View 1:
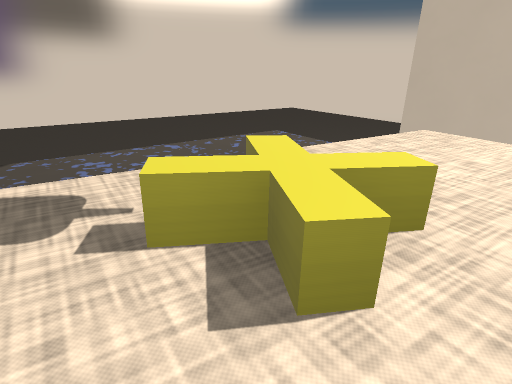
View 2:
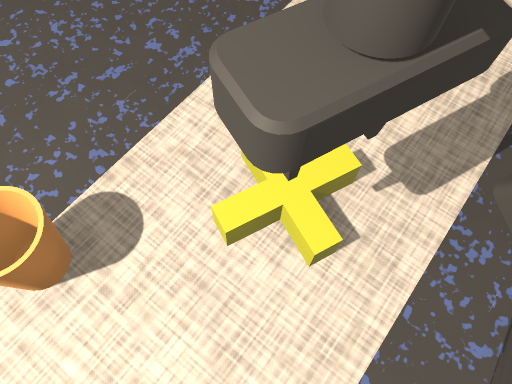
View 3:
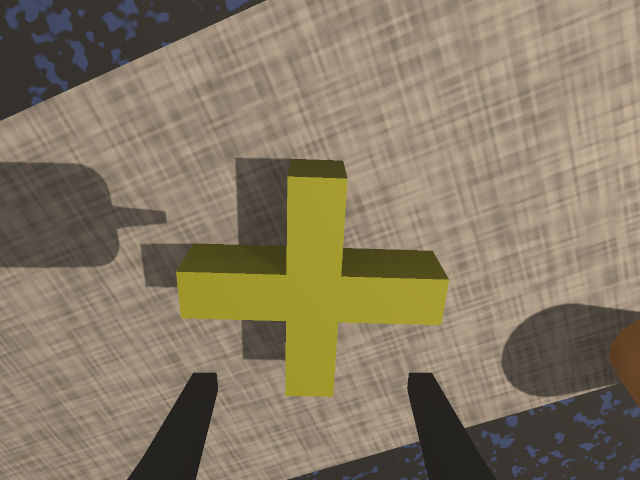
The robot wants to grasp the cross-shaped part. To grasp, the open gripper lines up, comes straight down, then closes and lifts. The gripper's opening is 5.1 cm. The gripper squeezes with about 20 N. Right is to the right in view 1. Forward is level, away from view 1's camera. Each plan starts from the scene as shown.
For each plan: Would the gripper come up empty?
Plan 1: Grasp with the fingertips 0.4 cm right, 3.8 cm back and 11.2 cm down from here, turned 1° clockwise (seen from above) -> Yes.
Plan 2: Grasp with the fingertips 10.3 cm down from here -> No.
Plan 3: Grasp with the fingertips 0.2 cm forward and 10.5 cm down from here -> No.
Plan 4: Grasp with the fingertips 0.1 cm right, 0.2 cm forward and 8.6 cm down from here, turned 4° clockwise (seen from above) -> Yes.
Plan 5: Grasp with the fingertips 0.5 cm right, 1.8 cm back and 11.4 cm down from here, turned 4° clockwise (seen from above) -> Yes.
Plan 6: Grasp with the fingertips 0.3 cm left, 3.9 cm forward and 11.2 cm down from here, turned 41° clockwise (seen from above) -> Yes.
